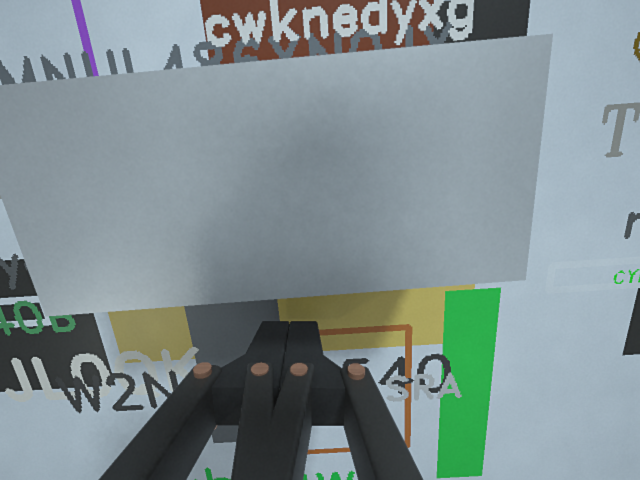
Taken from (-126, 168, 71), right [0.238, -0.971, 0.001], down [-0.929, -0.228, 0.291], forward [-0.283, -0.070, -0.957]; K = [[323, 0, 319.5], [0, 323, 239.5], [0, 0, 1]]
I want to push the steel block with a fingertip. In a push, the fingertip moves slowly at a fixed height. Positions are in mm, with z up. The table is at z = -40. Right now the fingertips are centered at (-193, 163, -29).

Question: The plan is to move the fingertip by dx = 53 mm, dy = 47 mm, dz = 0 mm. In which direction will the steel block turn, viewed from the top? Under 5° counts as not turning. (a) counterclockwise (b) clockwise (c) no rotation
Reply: b

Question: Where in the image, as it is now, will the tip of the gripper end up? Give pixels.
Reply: (173, 152)

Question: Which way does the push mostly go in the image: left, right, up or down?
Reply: up

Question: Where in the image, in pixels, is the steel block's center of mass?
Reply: (282, 178)

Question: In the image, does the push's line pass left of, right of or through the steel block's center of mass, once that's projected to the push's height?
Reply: Left of it

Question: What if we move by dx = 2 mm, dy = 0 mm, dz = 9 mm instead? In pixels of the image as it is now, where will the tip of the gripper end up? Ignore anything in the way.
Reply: (289, 345)

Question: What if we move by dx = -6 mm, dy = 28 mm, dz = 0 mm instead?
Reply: (210, 333)
